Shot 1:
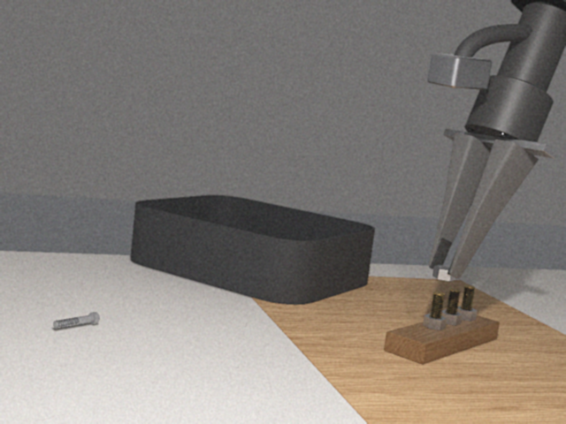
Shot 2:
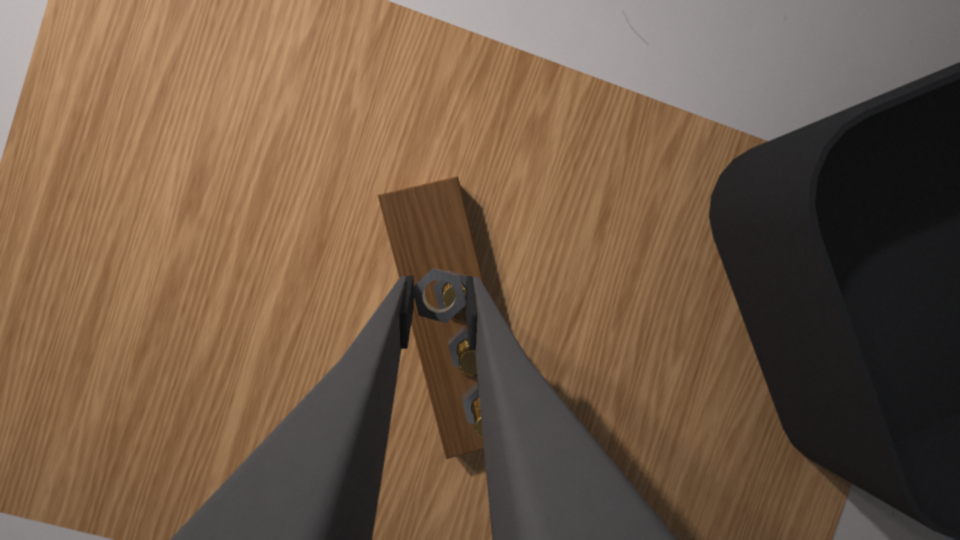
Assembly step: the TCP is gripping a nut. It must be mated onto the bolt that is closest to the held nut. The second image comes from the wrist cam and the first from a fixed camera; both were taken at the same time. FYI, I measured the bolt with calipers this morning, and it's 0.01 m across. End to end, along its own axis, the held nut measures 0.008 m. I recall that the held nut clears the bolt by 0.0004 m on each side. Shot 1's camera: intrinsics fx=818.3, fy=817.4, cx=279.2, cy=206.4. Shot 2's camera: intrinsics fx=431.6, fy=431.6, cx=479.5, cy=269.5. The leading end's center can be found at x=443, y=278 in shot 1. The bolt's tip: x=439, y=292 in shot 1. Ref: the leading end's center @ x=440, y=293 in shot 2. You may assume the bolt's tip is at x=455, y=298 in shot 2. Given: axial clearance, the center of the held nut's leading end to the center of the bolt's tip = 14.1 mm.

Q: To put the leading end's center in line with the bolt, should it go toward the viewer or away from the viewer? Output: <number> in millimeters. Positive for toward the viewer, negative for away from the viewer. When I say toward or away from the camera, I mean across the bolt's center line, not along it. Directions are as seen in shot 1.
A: -6.1
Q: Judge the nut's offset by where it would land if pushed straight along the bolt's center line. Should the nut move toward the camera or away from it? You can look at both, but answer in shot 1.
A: away
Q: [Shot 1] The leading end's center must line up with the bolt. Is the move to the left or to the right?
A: Left
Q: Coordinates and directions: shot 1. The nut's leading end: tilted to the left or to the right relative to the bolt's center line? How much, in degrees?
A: 1.6 deg left
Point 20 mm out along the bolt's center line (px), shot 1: x=442, y=269
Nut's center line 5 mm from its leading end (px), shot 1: x=444, y=272
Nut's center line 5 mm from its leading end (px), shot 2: x=439, y=295
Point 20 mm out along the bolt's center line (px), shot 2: x=456, y=304
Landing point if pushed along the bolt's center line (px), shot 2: x=440, y=289
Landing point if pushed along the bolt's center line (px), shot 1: x=441, y=295
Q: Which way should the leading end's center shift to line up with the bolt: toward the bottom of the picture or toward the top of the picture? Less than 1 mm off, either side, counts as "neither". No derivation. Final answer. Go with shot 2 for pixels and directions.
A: Down
